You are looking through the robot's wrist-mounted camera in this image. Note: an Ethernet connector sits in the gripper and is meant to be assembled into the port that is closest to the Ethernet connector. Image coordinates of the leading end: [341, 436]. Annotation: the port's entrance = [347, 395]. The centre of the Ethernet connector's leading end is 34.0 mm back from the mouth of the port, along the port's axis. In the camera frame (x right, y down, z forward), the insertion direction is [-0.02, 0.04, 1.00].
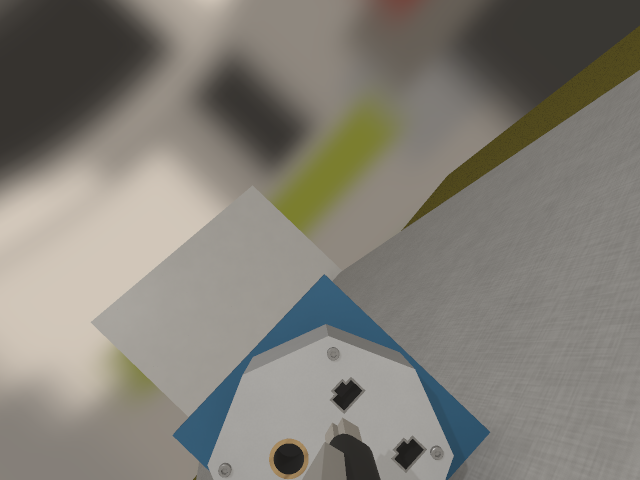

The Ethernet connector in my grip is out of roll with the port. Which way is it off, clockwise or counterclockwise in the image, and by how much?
Counterclockwise, by 13°.
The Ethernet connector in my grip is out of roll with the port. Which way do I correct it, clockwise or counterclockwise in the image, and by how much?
Clockwise, by 13°.
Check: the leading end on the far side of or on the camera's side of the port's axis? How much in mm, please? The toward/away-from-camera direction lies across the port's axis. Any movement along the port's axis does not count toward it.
0.0 mm
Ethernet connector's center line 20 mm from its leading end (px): [347, 470]
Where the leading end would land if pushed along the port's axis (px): [335, 397]
